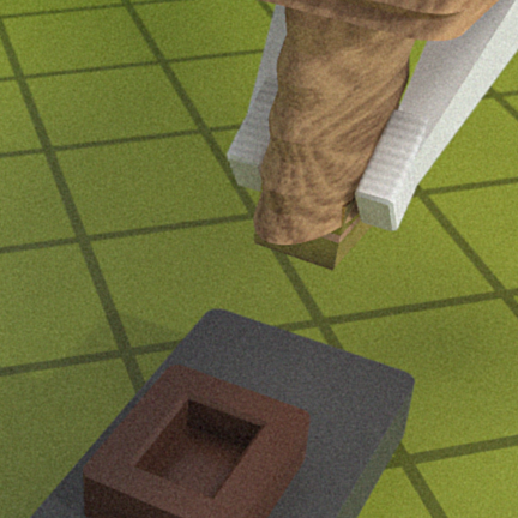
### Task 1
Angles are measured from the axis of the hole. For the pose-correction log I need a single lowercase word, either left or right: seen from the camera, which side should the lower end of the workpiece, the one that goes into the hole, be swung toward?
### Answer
right
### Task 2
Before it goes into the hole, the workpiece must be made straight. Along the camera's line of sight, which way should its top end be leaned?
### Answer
Toward the camera
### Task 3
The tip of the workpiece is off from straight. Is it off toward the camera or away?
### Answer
toward
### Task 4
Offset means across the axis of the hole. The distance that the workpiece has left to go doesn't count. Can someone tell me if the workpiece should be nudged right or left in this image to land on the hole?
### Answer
It should be nudged left.
